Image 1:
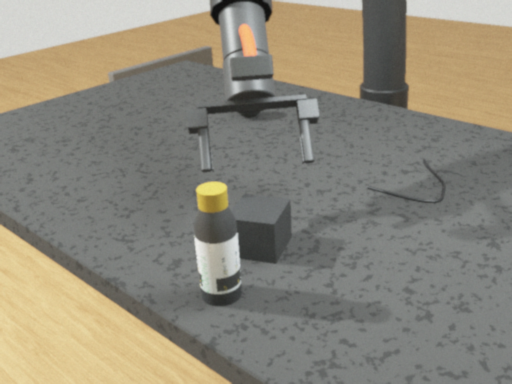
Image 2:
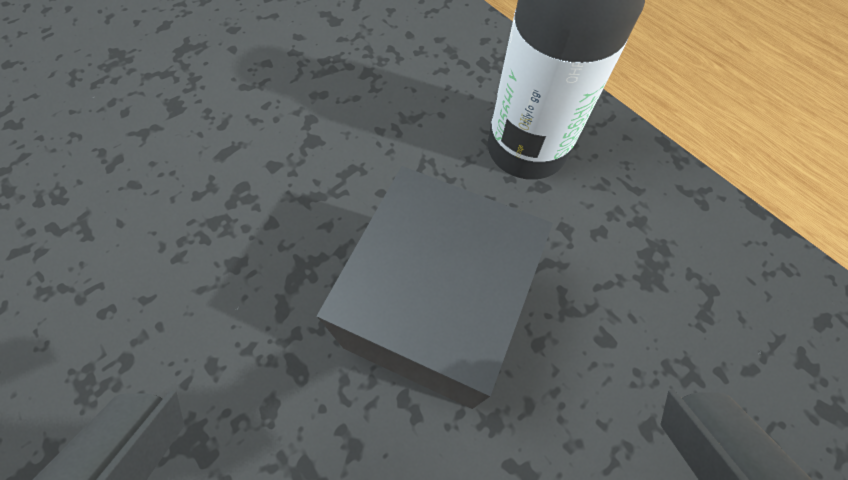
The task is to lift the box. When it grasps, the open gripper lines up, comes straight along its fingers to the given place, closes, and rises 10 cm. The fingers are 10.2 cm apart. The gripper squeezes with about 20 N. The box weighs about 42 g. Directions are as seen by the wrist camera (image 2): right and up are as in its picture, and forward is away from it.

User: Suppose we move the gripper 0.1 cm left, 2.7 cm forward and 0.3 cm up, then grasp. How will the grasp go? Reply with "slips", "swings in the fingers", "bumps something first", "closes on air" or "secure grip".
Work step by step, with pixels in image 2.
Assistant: Open fingertips: [233, 360] and [605, 359]
Their height above the table: 5.7 cm
Way in: clear.
Between the pads: nothing. They close 0.6 cm short of it.
Answer: closes on air

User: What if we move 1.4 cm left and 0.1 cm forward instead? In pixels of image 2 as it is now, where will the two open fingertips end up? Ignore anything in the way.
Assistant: [117, 406] and [596, 406]

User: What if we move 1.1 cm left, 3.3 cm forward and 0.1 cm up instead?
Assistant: [209, 358] and [562, 357]

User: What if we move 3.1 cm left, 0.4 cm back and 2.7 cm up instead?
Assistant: [15, 282] and [522, 282]

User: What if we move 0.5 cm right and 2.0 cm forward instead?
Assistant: [241, 377] and [638, 376]

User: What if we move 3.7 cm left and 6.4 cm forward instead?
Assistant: [178, 338] and [463, 338]

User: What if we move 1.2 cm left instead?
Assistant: [124, 407] and [607, 407]

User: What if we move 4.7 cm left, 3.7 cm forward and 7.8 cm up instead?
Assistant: [93, 97] and [436, 97]
